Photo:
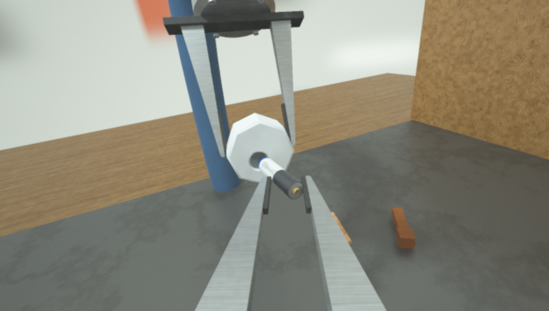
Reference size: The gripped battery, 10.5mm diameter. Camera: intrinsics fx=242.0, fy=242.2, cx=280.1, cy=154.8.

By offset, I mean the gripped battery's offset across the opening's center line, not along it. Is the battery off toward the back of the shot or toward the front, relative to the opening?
Toward the back

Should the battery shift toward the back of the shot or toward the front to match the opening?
Toward the front

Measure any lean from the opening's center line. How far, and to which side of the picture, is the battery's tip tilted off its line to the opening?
13.2° to the left

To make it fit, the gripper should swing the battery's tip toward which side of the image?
Right

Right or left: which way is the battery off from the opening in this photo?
It's off to the right.
